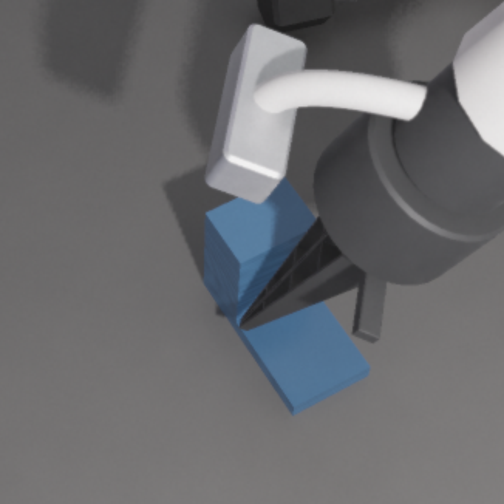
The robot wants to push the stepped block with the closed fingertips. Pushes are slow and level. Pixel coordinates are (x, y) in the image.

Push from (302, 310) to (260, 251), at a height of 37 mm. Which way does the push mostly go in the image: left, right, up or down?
up

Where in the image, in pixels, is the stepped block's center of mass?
(267, 273)

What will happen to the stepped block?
It slides along with almost no turn.
